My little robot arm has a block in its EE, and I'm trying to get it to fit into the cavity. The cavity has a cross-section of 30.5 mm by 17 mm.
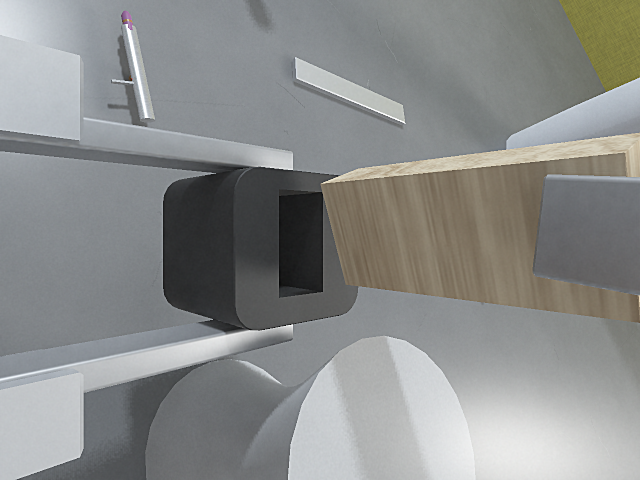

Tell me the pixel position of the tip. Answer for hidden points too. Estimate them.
(351, 225)
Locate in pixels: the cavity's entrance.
(302, 242)
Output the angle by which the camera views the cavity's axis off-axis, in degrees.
41°
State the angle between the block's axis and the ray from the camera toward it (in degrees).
47°
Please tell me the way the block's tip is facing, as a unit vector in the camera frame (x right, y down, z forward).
[-0.67, 0.00, 0.74]
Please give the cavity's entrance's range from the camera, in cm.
13.2 cm
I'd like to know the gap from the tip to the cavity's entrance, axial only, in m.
0.0115 m
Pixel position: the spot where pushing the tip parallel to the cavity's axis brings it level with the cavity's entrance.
(324, 225)
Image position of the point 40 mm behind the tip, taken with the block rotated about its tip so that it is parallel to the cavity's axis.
(484, 225)
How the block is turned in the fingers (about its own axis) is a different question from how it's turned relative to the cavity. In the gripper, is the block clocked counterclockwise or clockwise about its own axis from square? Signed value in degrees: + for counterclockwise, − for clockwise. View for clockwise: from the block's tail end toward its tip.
19
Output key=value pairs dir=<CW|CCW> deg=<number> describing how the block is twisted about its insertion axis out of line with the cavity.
dir=CCW deg=20
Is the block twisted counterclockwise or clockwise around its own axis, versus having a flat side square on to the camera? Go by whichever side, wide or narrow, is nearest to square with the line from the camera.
Counterclockwise
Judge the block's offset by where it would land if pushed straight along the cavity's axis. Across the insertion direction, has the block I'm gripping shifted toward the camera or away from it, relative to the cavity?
It has shifted away from the camera.
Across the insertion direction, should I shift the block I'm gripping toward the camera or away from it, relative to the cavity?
I should shift it toward the camera.
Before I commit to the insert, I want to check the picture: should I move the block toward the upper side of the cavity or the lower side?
Move it toward the lower side in the picture.
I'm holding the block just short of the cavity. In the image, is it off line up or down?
up
